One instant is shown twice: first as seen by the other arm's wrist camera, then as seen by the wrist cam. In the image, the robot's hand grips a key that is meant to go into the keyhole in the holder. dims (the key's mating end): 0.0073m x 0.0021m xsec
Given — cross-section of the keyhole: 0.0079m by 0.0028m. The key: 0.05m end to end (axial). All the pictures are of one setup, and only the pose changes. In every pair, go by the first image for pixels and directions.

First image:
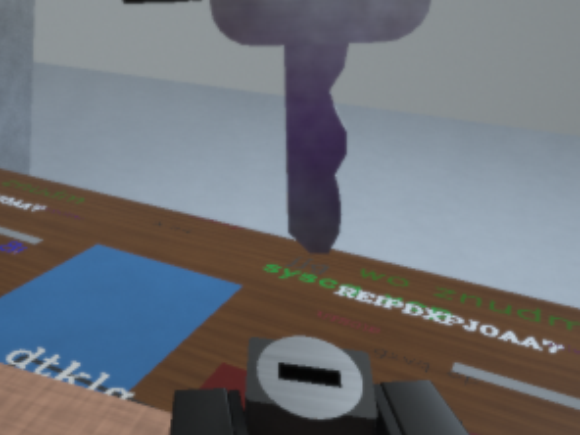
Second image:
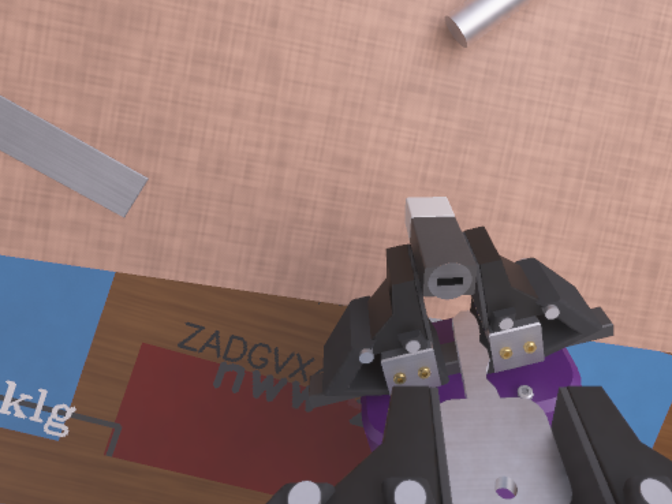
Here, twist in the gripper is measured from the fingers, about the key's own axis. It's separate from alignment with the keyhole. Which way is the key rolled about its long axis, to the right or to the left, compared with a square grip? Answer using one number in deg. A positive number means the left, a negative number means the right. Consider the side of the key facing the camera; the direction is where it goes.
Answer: -2

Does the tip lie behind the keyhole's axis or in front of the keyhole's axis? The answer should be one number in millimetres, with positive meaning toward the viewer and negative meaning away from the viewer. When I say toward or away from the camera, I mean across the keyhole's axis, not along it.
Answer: -3

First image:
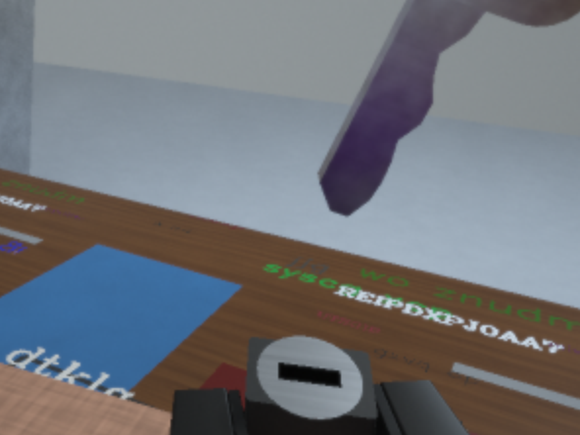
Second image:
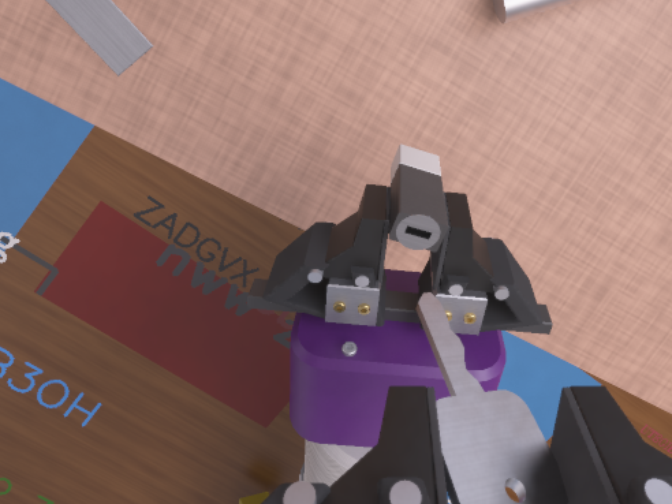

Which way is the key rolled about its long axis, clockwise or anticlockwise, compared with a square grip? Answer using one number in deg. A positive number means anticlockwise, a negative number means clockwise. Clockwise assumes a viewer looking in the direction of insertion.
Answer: -15

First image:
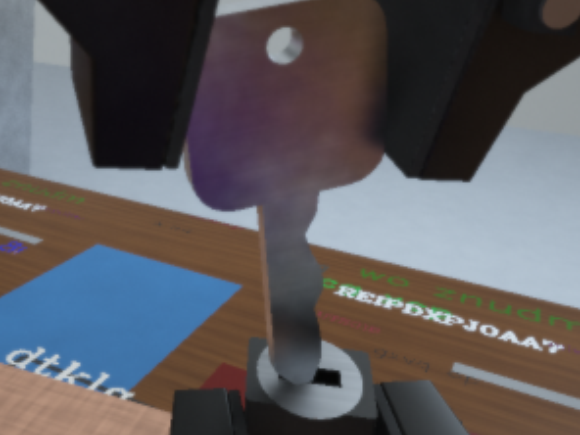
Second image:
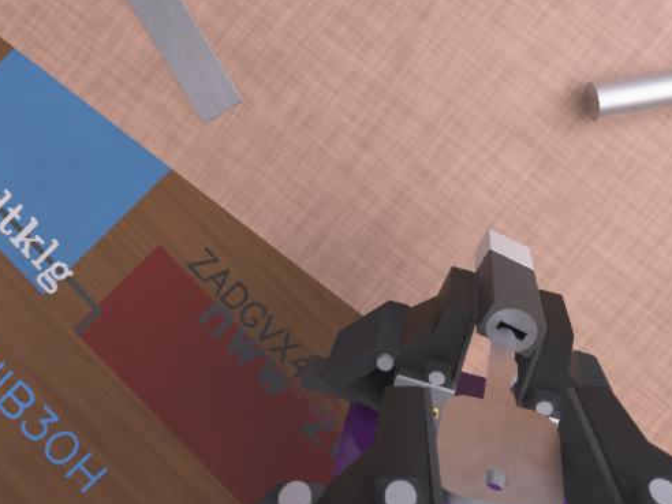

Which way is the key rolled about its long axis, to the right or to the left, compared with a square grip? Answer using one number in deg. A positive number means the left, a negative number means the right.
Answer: +1

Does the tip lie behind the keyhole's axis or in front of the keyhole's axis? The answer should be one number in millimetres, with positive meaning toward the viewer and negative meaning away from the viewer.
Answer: +1
